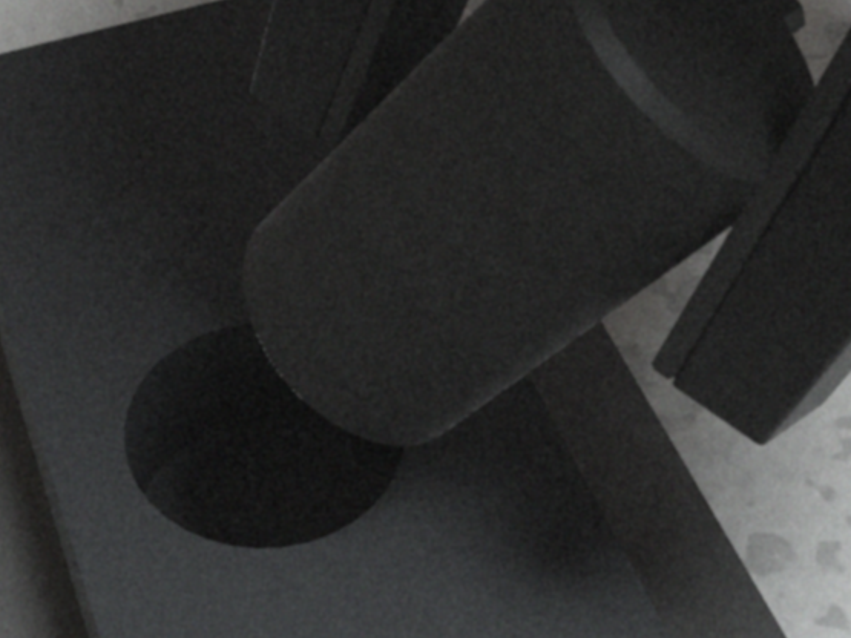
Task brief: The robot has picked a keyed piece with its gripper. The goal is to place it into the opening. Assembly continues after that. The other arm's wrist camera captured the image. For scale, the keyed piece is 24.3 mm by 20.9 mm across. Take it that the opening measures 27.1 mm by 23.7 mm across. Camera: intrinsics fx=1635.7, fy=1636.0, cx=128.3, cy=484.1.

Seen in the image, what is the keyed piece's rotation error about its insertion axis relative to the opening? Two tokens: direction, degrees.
anticlockwise 28
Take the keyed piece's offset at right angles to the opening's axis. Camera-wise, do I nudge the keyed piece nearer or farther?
farther
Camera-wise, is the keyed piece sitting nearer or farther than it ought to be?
nearer
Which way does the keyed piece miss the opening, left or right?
right
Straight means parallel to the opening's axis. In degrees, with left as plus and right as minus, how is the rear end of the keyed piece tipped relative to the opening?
-34°
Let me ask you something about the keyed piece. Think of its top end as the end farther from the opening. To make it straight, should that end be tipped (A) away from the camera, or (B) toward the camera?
A
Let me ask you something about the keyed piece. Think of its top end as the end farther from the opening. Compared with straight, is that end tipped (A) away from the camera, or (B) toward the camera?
B
